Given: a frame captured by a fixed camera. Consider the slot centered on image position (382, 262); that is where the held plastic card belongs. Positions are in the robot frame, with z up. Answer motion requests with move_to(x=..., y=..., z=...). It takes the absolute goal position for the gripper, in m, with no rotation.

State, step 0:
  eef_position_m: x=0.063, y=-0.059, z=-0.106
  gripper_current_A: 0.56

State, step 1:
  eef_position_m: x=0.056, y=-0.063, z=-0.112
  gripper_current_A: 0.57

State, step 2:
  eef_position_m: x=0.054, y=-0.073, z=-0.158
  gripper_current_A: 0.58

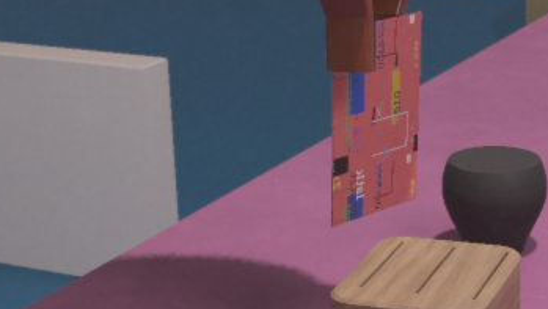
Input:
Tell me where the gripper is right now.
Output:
x=0.054, y=-0.073, z=-0.158
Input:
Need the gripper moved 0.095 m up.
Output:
move_to(x=0.054, y=-0.073, z=-0.063)
